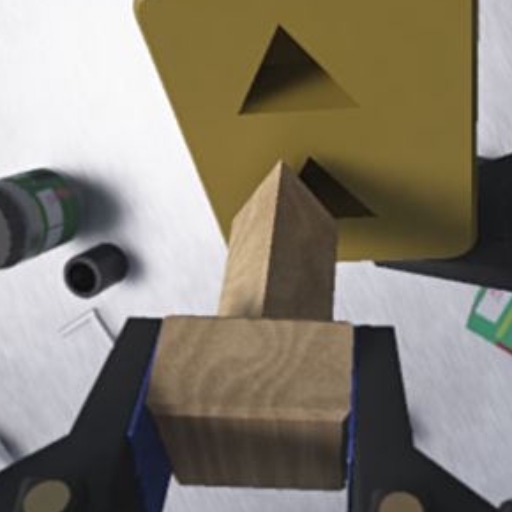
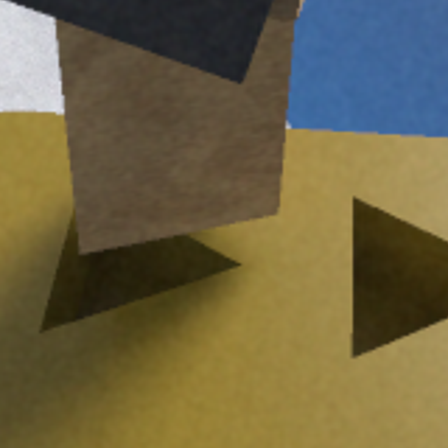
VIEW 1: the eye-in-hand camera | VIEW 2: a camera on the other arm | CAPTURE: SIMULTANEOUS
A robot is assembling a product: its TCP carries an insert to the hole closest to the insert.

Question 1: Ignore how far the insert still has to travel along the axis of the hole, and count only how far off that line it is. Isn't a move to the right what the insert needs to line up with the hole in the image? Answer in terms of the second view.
No
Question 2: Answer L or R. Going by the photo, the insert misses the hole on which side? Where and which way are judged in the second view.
R
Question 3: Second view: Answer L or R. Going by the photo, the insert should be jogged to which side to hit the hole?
L
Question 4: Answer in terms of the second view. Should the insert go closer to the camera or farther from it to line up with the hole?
Closer
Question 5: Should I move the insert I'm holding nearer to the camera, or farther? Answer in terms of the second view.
I should move it nearer.
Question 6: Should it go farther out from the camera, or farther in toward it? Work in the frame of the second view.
Farther in toward the camera, 4.4 mm.
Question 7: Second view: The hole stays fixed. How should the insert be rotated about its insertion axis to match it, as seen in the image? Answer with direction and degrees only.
counterclockwise 8 degrees
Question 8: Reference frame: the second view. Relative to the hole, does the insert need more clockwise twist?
No.
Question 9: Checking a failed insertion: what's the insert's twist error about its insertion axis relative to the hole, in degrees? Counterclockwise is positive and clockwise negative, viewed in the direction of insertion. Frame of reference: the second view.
-8°
